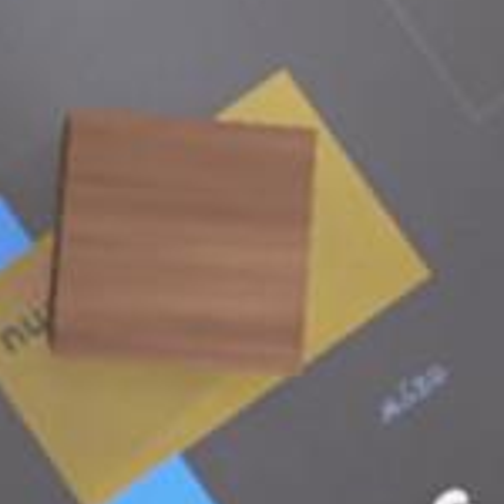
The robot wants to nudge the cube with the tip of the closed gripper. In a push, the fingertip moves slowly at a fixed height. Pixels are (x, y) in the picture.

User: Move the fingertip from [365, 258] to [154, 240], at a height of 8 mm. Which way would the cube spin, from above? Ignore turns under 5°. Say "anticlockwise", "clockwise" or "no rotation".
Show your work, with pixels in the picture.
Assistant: In the picture, it goes mostly left.
The center of mass is at [169, 241]. Projected to the push's height, it's at [160, 241].
The push's line passes through the center of mass.
Pushing left, through the center of mass, slides it with almost no turn.
Answer: no rotation
